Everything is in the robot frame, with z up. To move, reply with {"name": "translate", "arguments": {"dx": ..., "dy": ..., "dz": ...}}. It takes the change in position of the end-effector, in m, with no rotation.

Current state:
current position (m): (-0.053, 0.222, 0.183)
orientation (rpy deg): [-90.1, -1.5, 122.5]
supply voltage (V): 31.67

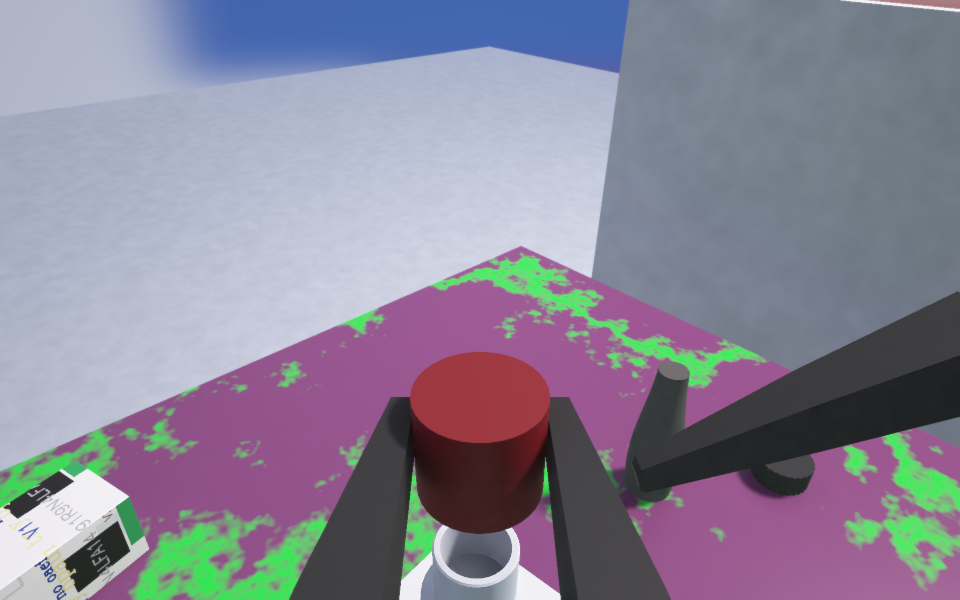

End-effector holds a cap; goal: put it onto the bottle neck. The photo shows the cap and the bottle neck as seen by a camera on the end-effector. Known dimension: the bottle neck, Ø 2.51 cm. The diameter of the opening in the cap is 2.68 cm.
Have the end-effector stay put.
{"name": "translate", "arguments": {"dx": 0.000, "dy": 0.000, "dz": 0.000}}
